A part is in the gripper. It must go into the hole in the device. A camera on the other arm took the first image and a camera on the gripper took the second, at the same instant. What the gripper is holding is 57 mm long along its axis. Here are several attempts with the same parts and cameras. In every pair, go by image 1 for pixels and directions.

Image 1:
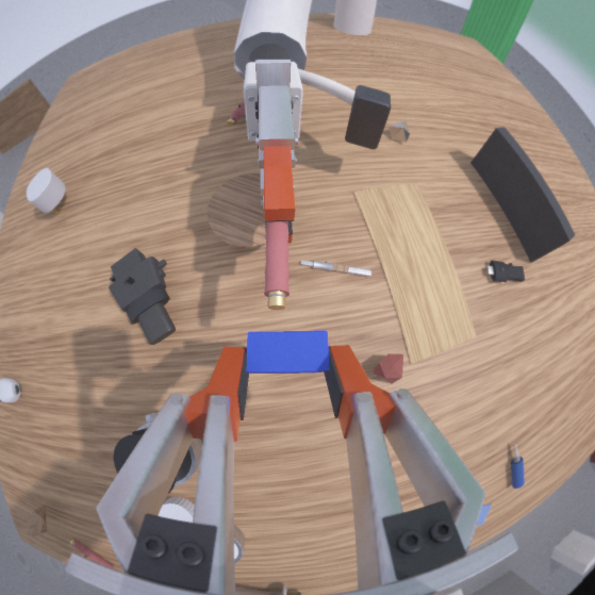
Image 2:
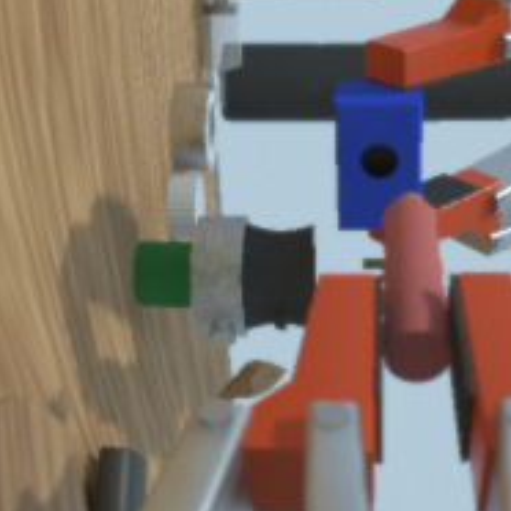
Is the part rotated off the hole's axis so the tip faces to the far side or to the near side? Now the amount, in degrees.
0°

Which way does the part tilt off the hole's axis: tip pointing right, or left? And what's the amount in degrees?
left, 1°

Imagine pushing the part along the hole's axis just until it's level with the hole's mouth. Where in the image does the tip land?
(276, 332)

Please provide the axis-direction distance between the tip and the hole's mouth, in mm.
11.7 mm

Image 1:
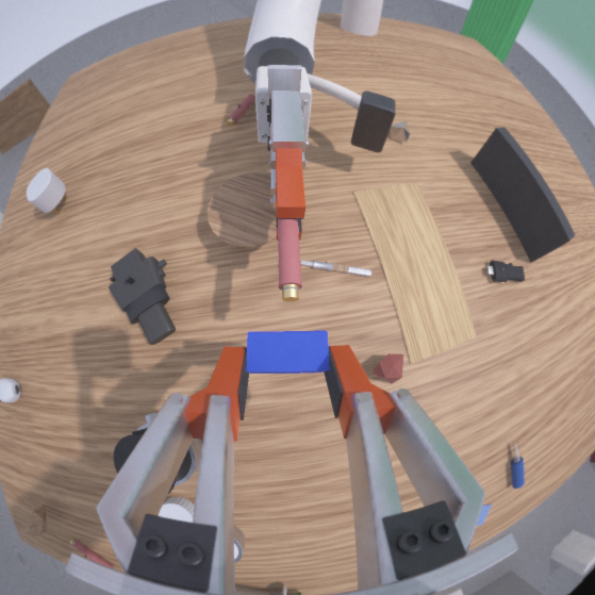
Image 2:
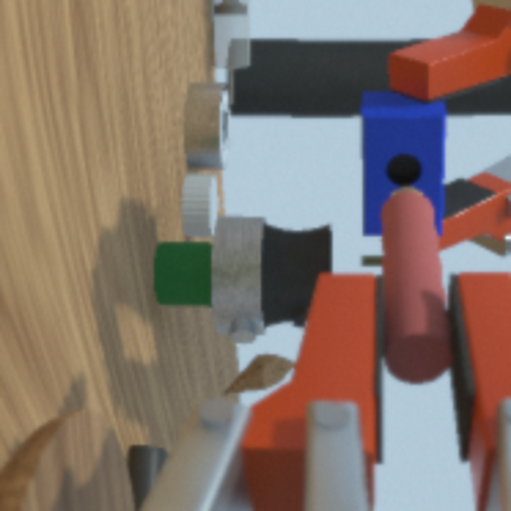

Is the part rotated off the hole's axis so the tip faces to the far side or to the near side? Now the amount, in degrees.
0°

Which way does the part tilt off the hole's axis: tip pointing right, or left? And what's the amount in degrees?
0°

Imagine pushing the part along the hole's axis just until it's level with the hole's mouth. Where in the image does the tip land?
(291, 335)

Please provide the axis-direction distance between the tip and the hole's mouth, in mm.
17.8 mm

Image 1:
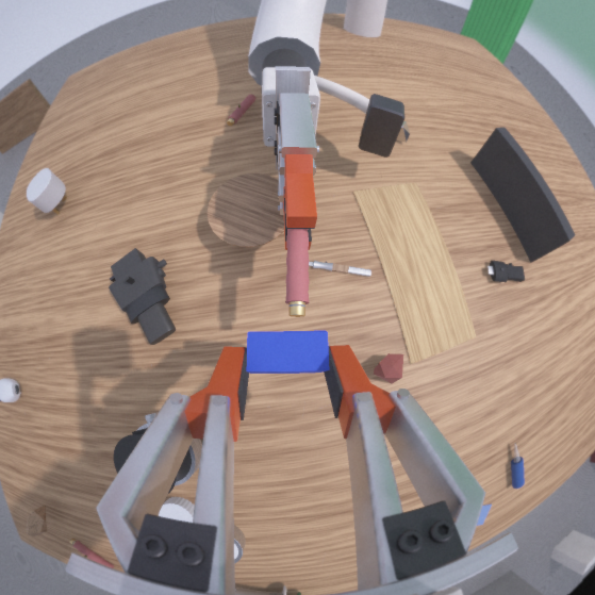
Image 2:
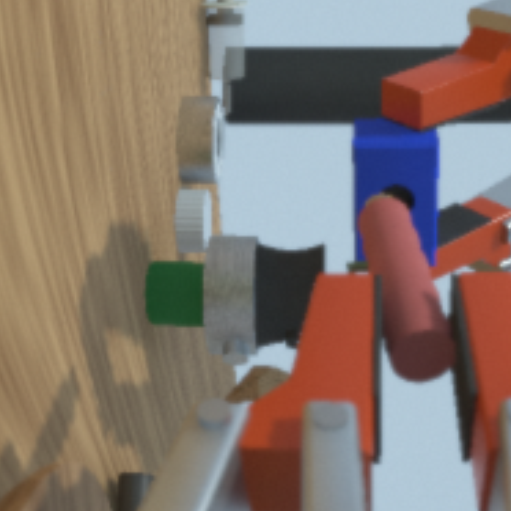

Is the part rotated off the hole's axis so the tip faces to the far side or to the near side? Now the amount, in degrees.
far side, 7°

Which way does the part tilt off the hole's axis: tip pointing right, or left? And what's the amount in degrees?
left, 3°

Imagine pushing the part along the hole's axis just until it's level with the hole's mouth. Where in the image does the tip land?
(297, 336)

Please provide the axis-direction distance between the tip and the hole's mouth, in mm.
10.4 mm

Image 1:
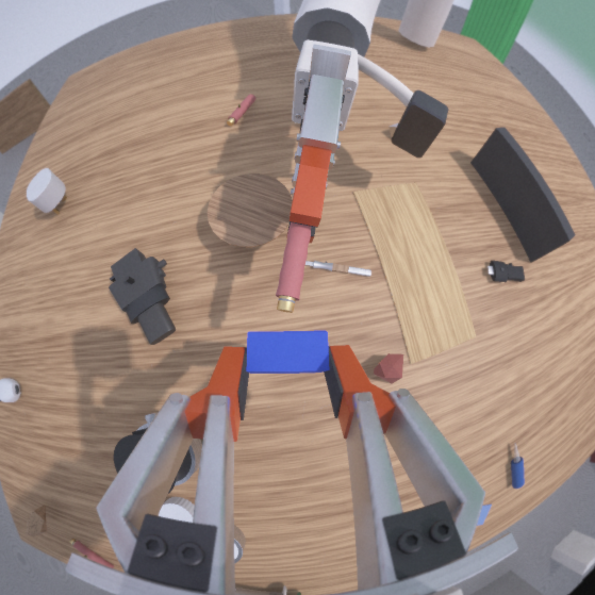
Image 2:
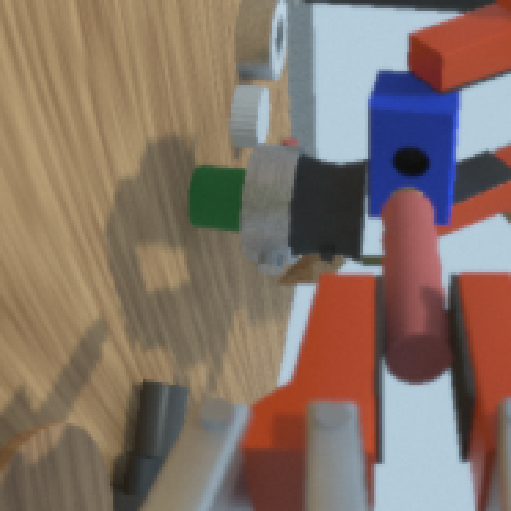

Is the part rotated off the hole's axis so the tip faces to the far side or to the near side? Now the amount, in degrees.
far side, 8°

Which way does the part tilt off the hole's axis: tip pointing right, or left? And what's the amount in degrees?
left, 12°

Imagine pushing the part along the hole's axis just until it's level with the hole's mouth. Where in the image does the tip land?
(285, 335)

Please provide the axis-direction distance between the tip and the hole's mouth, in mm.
11.9 mm

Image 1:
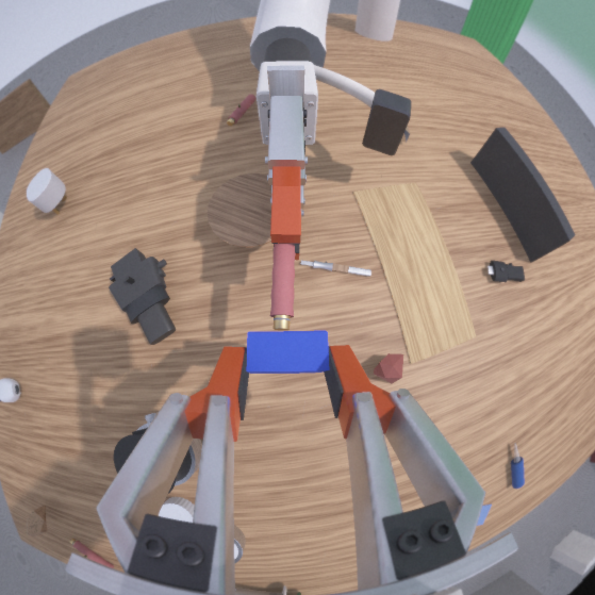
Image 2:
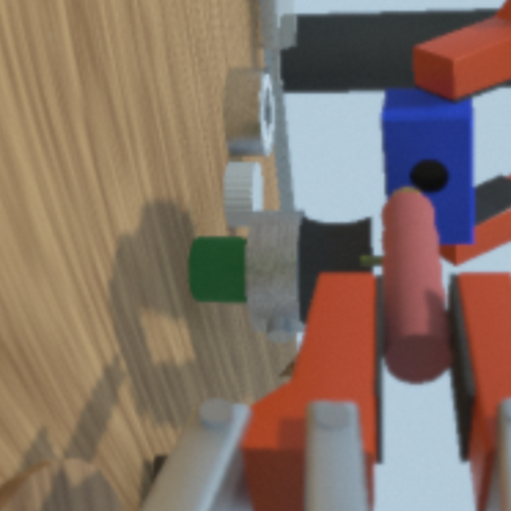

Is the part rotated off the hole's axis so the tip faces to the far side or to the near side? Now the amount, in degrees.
far side, 5°

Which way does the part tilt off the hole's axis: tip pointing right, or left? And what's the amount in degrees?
left, 3°

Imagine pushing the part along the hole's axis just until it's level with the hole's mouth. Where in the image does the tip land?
(281, 337)

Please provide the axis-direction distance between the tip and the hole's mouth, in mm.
3.9 mm

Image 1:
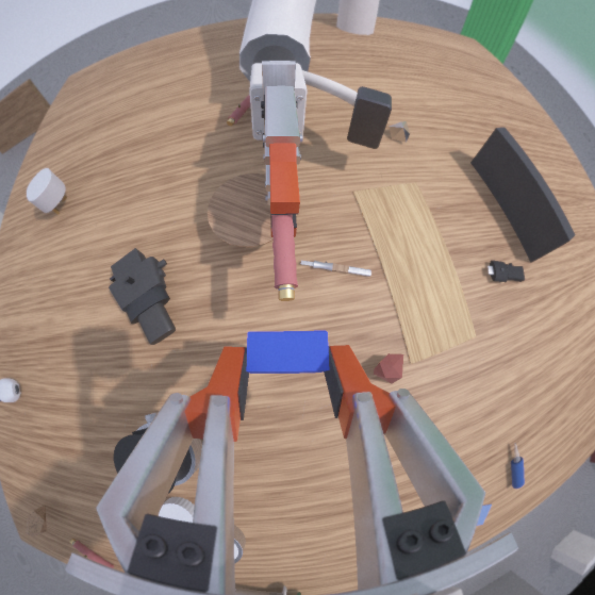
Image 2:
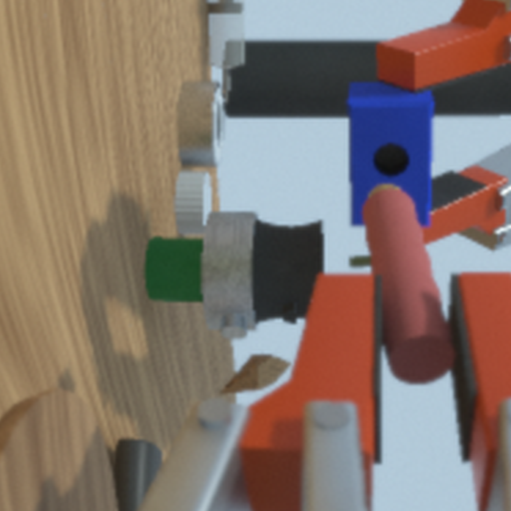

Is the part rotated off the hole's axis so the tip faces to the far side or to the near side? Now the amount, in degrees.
far side, 6°

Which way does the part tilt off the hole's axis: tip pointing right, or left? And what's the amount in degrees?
right, 2°

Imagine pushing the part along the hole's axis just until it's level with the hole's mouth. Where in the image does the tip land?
(287, 335)

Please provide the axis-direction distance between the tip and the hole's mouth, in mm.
18.4 mm
